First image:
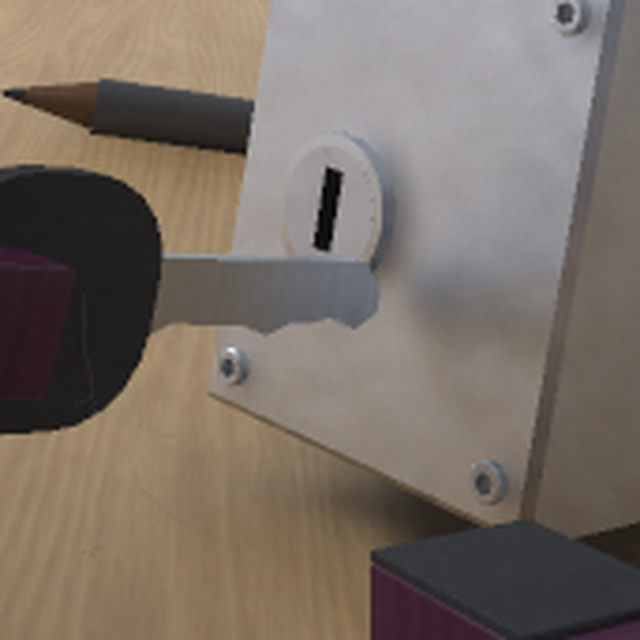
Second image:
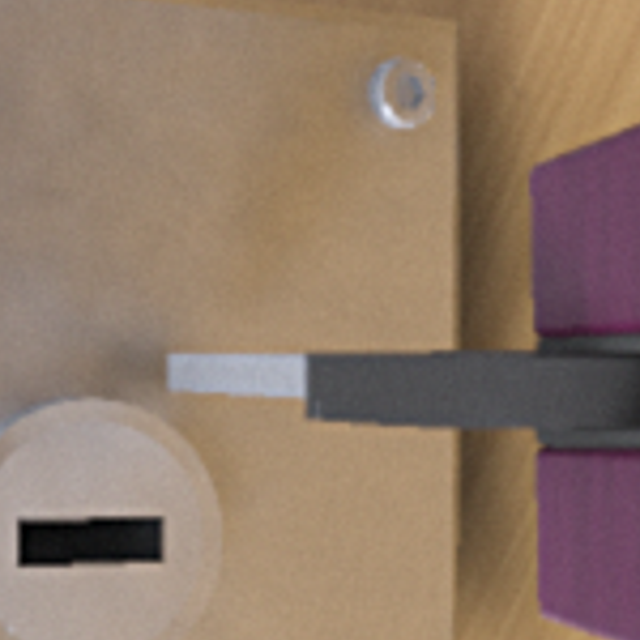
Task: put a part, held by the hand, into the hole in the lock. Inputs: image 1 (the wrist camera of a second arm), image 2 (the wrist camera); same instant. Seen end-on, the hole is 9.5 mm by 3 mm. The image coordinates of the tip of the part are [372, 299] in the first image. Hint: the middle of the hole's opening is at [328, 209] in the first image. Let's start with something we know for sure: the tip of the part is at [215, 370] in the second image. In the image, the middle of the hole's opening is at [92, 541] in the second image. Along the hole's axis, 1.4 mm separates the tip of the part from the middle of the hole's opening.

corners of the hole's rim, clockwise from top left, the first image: [326, 166], [343, 172], [330, 254], [312, 247]
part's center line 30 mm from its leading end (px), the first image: [152, 299]
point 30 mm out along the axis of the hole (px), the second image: [337, 570]
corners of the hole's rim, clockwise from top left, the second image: [16, 519], [164, 515], [164, 562], [16, 568]
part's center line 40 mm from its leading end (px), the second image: [547, 384]
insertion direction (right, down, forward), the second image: [-0.64, -0.03, 0.76]
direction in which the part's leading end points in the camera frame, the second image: [-0.60, -0.05, 0.80]
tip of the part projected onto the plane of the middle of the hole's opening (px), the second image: [205, 370]
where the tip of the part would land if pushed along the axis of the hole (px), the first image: [381, 298]
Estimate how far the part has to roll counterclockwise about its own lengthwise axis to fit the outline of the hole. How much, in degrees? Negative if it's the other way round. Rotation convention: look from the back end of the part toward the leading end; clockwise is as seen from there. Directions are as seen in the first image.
-1.2
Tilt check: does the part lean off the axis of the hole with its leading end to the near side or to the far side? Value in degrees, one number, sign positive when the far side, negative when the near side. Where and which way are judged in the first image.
-0.2
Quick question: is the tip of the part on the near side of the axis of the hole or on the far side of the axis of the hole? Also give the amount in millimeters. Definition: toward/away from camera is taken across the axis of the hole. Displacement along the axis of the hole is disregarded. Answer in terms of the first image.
near side, 7.9 mm
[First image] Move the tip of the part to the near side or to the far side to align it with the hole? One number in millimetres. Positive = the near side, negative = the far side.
-7.9
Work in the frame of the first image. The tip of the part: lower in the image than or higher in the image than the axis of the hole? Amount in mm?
lower, 10.2 mm
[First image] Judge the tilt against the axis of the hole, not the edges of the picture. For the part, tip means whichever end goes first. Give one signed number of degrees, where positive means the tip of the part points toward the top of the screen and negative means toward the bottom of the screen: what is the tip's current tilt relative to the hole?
-3.1
